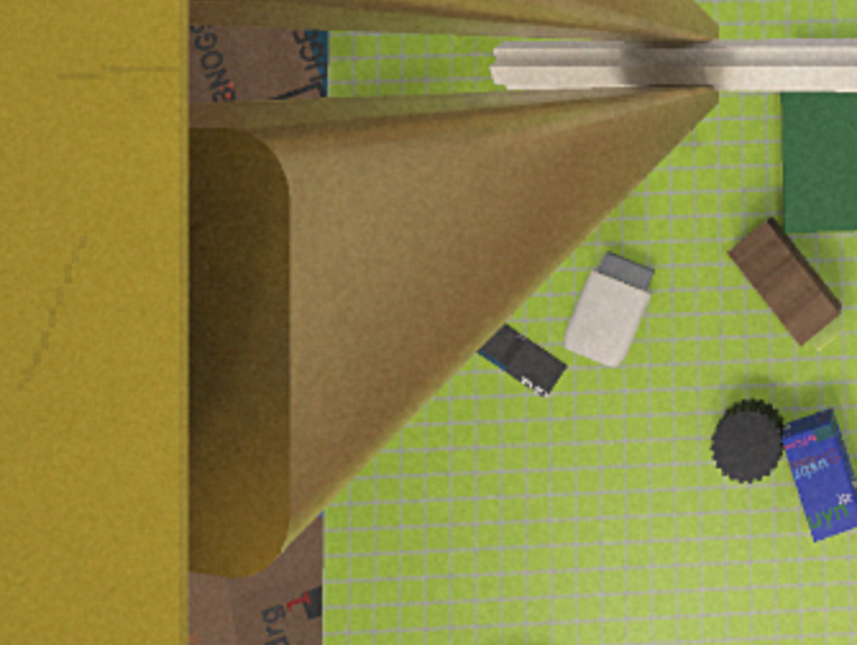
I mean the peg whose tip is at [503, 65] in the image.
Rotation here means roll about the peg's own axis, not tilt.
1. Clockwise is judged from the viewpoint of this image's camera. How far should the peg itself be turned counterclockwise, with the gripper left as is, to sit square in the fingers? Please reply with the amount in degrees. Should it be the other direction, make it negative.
-26
